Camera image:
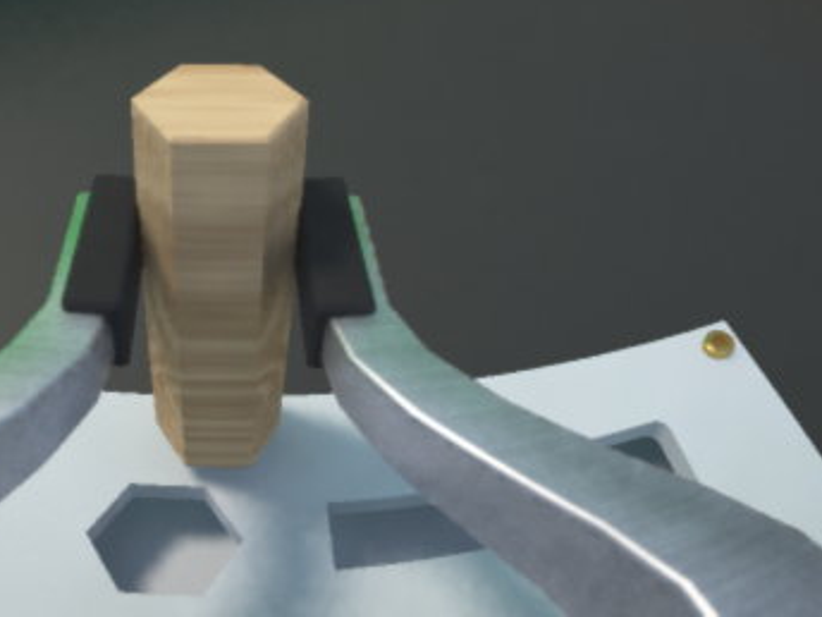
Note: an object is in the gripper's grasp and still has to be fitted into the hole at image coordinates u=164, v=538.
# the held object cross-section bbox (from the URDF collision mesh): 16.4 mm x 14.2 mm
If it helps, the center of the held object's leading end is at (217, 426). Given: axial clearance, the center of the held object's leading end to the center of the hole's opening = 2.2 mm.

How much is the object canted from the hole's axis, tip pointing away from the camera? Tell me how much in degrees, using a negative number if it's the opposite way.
0

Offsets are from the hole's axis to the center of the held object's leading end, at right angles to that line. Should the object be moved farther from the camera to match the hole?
No

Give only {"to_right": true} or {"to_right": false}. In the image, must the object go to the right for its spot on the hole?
{"to_right": false}

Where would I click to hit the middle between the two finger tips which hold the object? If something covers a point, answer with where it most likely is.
(219, 208)

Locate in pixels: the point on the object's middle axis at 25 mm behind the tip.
(218, 308)

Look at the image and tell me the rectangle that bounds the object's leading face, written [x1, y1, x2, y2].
[159, 386, 275, 468]

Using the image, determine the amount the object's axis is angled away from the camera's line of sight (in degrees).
33

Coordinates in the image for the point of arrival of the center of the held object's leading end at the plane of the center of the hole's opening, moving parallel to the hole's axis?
(217, 434)

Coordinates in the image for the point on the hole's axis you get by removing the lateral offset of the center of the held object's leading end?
(163, 531)
